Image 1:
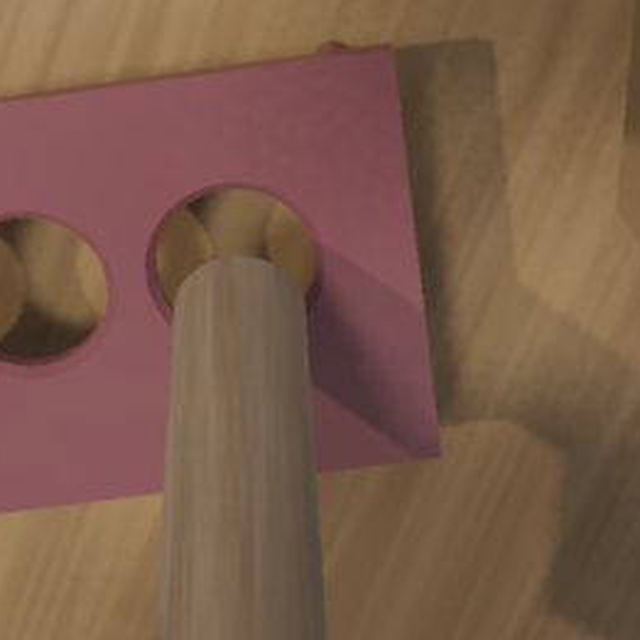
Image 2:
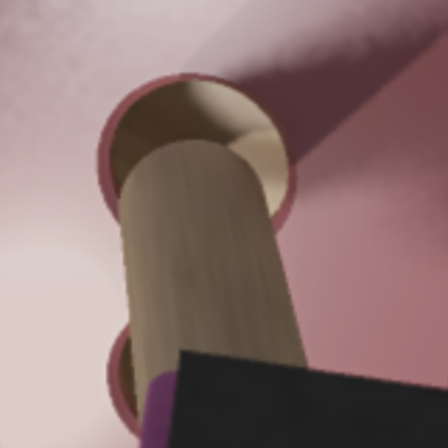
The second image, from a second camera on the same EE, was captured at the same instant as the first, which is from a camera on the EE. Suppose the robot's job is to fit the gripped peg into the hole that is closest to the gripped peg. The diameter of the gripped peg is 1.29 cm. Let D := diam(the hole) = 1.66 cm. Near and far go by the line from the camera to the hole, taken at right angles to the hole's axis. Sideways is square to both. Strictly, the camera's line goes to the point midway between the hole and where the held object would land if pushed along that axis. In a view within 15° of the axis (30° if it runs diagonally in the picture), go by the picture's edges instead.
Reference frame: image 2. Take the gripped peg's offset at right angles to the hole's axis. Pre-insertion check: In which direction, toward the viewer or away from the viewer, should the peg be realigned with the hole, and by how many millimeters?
Away from the viewer, 0.7 mm
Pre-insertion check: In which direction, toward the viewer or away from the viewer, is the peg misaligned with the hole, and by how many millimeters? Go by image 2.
Toward the viewer, 0.7 mm
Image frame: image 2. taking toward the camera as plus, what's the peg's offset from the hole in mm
+0.7 mm
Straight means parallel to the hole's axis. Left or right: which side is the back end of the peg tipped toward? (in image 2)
Right
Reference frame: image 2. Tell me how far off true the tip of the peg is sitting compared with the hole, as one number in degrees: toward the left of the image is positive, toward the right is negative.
13°
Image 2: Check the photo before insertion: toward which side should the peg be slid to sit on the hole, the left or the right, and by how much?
The left, 1.0 mm
